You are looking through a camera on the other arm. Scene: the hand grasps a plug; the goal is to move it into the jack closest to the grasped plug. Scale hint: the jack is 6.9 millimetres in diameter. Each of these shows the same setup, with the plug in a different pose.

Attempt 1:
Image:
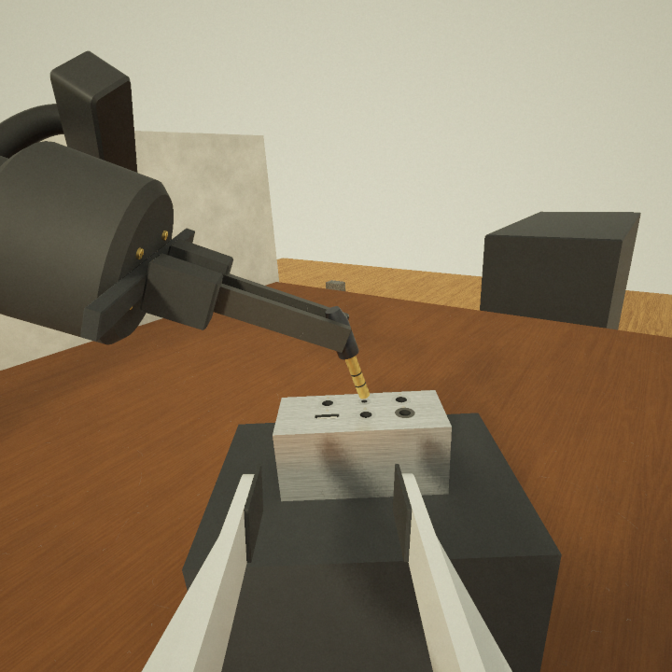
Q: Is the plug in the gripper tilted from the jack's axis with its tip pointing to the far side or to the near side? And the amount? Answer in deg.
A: 7° to the far side

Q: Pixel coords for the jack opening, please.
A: [365, 414]

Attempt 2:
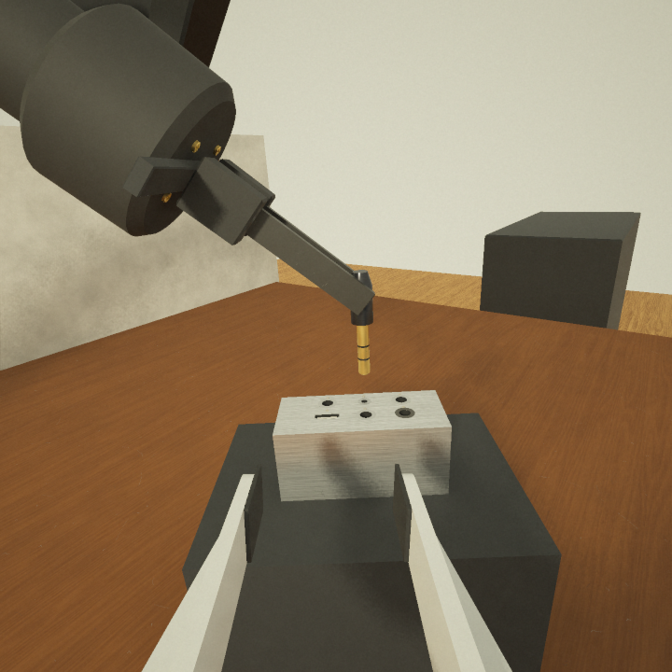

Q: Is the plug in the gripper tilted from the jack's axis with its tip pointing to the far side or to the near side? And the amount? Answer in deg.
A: 0°

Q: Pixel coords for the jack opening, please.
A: [365, 414]
